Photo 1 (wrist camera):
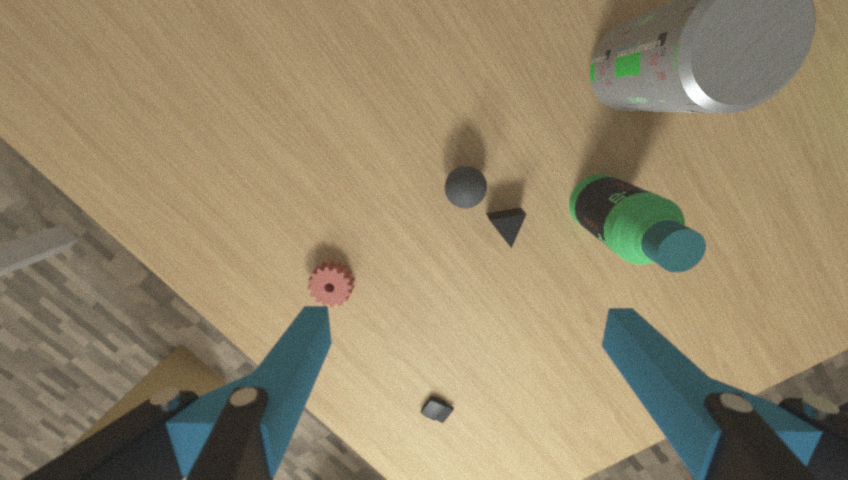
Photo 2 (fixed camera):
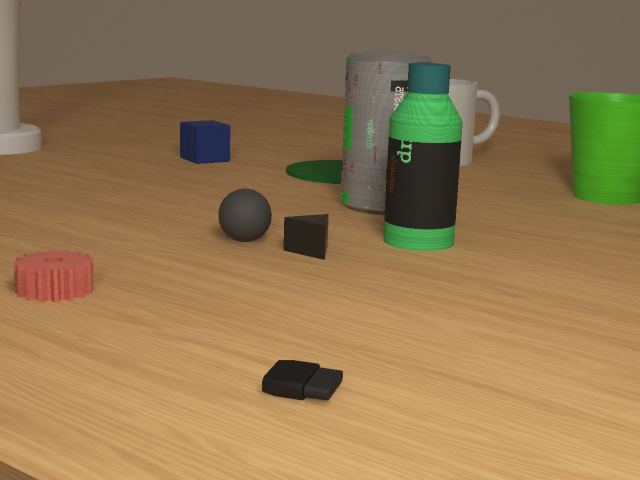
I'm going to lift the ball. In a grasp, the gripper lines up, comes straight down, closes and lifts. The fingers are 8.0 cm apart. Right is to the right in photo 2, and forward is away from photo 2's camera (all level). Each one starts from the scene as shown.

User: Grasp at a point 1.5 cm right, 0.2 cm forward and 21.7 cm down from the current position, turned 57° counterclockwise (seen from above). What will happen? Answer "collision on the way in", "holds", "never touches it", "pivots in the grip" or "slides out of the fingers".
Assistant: holds

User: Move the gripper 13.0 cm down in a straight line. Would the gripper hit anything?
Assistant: No.

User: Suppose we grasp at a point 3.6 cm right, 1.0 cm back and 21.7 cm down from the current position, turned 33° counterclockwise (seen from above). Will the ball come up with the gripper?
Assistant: No

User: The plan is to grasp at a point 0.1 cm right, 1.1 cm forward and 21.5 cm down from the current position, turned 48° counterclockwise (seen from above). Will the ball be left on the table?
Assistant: Yes

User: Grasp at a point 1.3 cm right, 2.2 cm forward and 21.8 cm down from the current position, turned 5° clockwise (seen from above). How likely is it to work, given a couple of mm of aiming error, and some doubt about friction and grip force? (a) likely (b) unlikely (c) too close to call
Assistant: b

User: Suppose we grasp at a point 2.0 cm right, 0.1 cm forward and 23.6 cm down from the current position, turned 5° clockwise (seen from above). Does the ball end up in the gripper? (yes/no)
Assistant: yes

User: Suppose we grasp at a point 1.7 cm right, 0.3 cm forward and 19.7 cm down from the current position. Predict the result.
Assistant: The fingers miss it, and close on air.

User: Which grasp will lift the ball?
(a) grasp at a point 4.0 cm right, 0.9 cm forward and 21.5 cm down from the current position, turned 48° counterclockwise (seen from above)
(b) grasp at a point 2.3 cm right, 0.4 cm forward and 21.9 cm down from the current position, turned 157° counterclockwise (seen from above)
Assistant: (b)
